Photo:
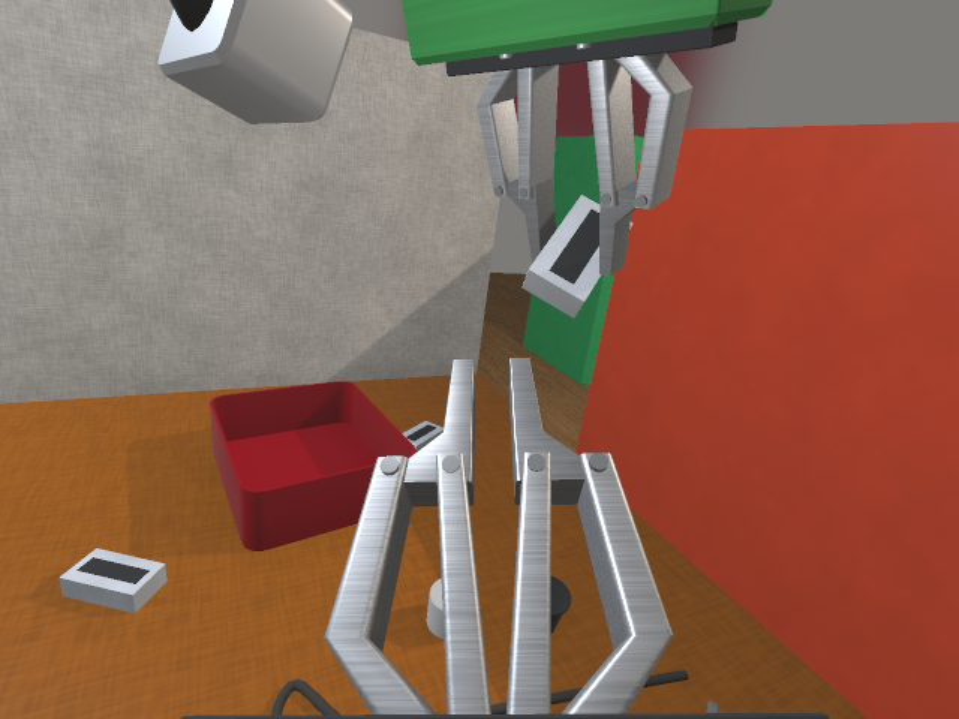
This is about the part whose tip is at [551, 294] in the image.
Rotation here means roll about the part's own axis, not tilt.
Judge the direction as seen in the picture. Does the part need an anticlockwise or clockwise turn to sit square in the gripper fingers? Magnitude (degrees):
anticlockwise, 31.7 degrees

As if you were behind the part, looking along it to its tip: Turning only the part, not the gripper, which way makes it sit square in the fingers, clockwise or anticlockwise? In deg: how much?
clockwise, 31.7 degrees

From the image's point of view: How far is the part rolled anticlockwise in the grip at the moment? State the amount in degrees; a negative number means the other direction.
-31.7

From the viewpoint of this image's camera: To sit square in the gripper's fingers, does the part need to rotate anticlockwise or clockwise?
anticlockwise
